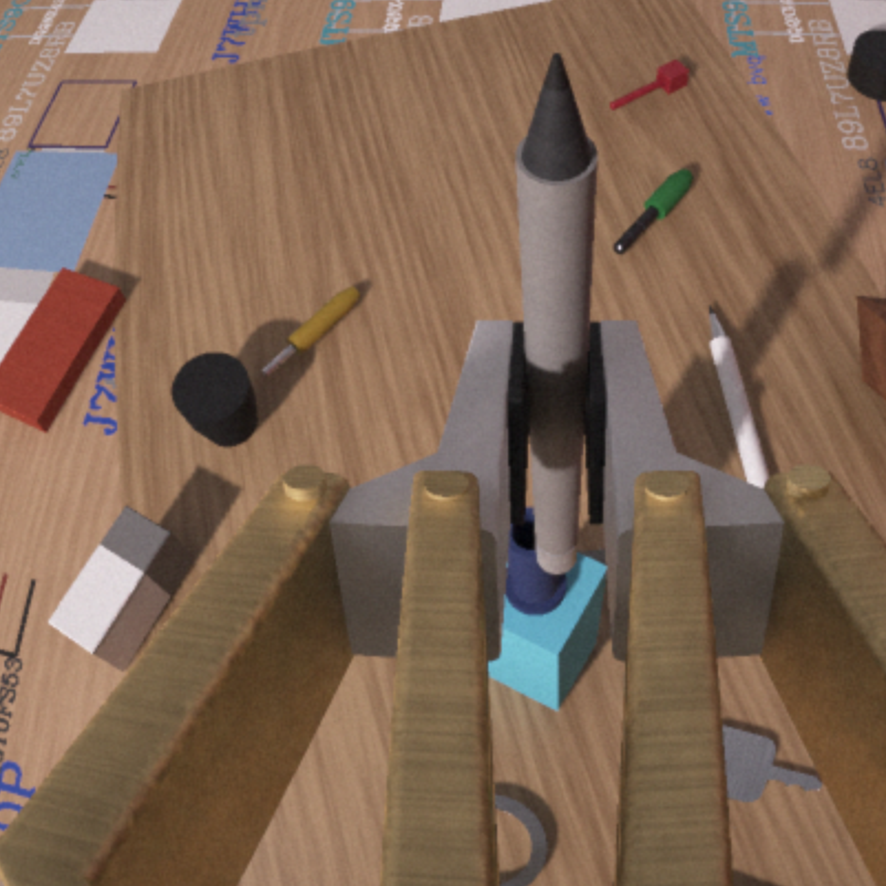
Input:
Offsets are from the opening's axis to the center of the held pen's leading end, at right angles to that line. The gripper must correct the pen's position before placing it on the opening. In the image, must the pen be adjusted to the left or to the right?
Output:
To the left
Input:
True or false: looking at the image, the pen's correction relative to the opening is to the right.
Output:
False
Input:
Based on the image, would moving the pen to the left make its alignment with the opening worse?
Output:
No
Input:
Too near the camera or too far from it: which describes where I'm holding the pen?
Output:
Too near the camera.
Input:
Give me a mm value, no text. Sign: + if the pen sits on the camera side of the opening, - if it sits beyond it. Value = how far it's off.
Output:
9.3
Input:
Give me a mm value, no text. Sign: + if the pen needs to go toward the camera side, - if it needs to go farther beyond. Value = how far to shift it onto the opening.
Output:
-9.3
